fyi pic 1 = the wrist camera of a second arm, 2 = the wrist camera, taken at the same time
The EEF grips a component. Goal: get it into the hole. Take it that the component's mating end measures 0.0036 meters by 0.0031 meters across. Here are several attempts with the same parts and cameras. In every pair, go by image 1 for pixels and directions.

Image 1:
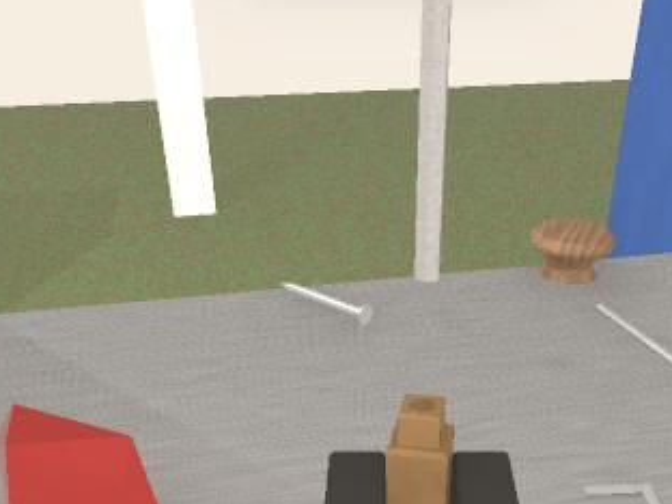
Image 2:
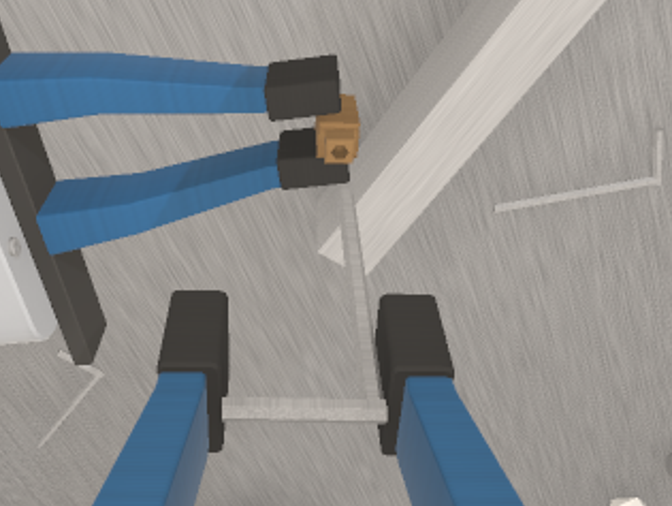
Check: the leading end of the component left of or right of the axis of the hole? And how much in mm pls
0.0 mm

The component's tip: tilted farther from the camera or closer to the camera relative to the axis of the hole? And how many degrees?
0.0°

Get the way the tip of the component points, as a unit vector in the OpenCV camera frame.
[-0.01, 0.85, 0.53]

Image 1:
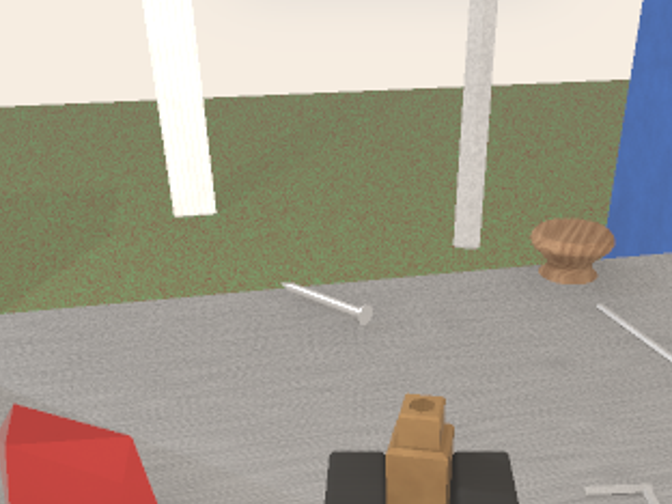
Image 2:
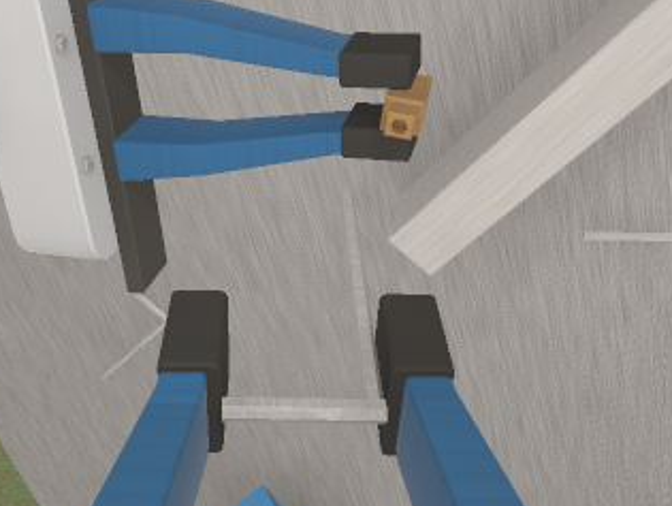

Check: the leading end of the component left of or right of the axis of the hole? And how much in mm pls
Right, 4.8 mm

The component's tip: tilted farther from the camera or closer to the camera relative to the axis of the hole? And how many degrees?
Closer, 14.0°

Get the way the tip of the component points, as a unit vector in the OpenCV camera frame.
[-0.04, 0.95, 0.31]
